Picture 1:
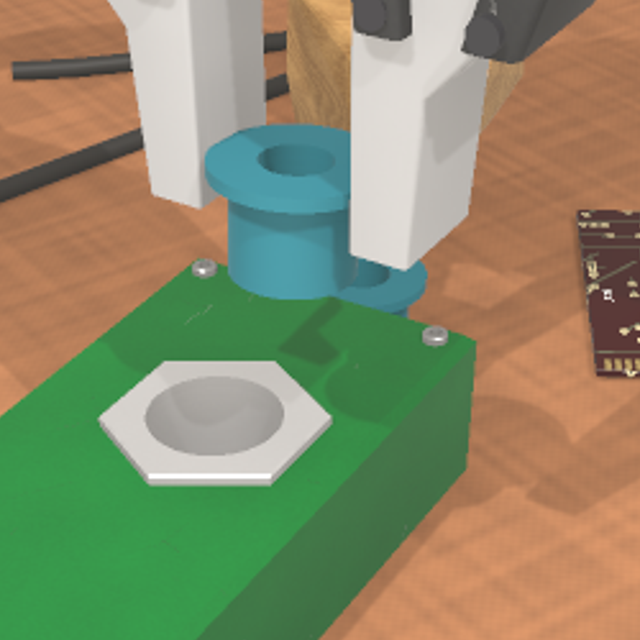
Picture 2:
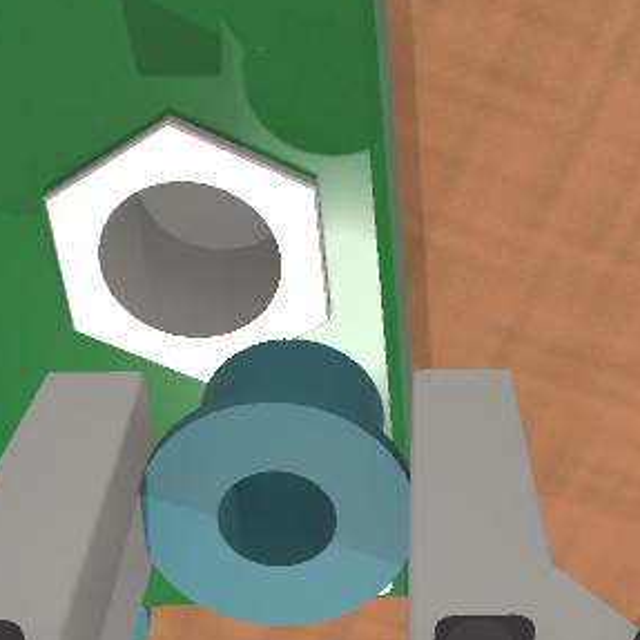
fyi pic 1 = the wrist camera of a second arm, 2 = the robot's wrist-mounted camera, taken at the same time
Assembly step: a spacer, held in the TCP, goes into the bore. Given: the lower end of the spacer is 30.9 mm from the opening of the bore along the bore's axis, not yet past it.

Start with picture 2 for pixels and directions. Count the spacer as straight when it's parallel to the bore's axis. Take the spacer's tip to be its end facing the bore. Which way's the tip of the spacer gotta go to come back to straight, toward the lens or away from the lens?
Toward

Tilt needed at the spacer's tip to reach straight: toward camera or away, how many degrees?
Toward, 4°

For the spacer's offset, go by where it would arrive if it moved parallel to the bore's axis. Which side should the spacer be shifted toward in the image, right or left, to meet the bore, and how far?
Left, 14.9 mm

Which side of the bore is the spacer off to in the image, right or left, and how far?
Right, 14.9 mm
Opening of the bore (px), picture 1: x=214, y=414
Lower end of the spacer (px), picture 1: x=292, y=269
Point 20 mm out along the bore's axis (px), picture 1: x=209, y=306
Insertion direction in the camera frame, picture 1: [0.03, 0.72, 0.69]
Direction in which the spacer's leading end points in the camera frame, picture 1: [-0.01, 0.76, 0.65]
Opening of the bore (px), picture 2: x=190, y=262
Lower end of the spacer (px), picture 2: x=292, y=417
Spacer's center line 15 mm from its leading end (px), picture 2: x=278, y=510
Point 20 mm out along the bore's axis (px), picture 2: x=161, y=356
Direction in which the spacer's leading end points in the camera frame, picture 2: [-0.02, -0.45, 0.89]
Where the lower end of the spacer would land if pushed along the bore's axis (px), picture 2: x=315, y=262
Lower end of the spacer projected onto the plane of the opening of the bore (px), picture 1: x=293, y=444

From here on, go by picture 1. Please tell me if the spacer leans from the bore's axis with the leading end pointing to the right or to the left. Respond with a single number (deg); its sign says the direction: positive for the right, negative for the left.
-3

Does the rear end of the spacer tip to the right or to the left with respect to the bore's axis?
Right
